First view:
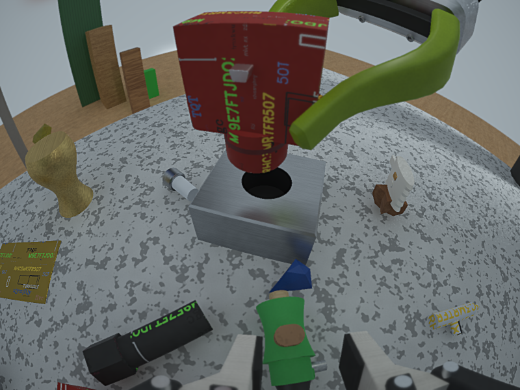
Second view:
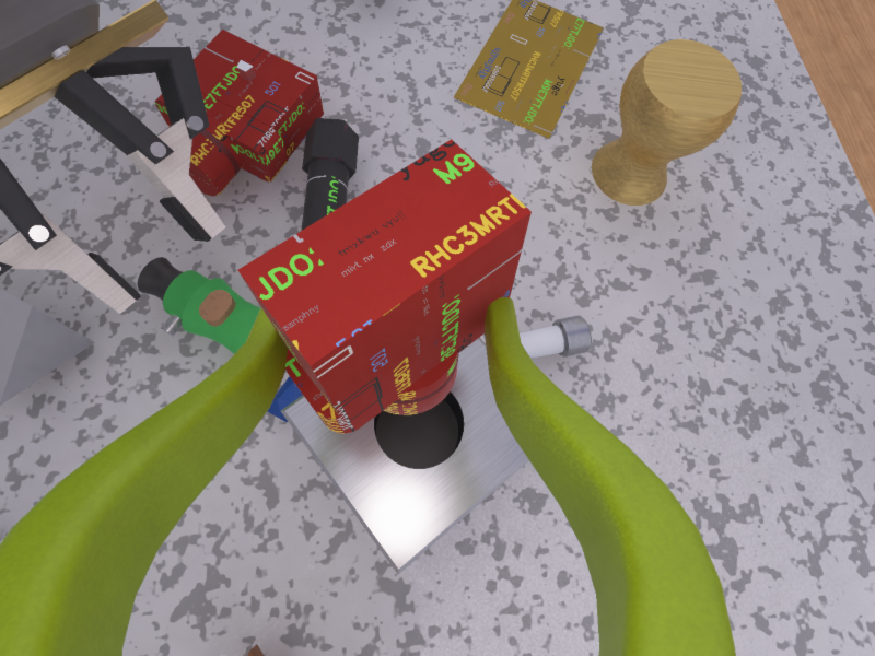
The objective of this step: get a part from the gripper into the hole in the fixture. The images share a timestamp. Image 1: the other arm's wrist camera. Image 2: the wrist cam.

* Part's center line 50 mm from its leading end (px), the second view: [394, 283]
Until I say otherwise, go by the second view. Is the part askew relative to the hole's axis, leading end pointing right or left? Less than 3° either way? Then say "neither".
Right
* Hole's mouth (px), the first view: [266, 180]
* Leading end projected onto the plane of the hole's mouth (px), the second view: [405, 389]
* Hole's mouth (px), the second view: [419, 422]
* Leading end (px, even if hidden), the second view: [406, 367]
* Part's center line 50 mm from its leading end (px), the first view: [254, 56]
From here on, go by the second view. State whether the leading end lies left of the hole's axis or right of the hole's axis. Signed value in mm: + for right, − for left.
-4.9
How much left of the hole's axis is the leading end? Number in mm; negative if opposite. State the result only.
+4.9
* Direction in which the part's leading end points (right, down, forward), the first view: [0.00, 0.61, 0.79]
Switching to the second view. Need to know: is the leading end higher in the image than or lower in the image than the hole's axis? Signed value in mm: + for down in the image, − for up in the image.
-11.6
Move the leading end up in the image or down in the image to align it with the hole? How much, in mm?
Down, 11.6 mm
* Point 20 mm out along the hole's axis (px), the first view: [268, 154]
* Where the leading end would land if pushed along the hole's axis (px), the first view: [255, 192]
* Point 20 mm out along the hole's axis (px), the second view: [421, 411]
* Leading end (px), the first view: [257, 152]
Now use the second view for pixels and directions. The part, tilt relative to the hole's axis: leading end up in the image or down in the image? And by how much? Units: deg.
Down, 6°
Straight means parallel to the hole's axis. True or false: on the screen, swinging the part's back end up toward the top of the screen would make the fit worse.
True
